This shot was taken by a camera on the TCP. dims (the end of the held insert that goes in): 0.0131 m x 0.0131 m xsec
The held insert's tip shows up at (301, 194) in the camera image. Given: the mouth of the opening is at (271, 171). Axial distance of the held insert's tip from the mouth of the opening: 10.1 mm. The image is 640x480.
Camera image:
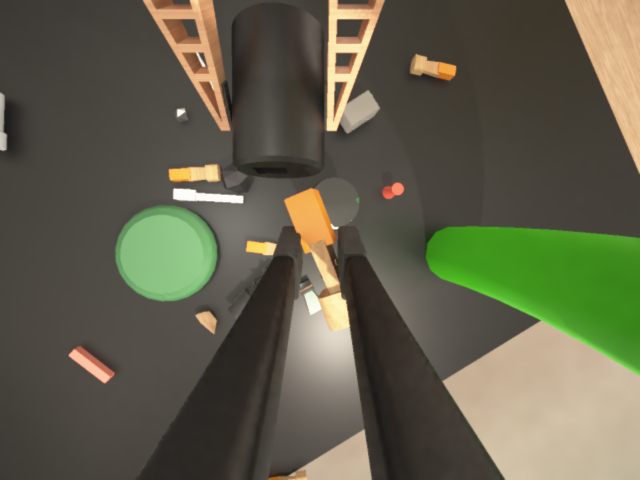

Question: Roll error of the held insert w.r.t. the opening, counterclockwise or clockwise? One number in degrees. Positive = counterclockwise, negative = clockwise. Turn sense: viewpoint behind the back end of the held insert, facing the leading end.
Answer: 11
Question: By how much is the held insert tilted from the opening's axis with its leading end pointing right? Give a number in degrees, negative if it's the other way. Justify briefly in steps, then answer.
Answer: Leading end at (301, 194)
50 mm back along its center line: (342, 299)
If it were straight, that would be at (301, 307)
The difference has a component of 40.4 px right
At about 2.24 px/mm, that's 40.4 / 2.24 = 18.0 mm
Its back end leans asin(18.0 / 50) = 21° that way, so its leading end points left
=> -21
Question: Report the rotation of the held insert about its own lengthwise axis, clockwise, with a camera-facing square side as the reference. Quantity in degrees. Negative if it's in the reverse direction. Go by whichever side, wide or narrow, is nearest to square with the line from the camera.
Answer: -12
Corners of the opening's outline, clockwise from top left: (252, 167), (285, 167), (289, 174), (258, 174)
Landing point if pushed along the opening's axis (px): (301, 171)
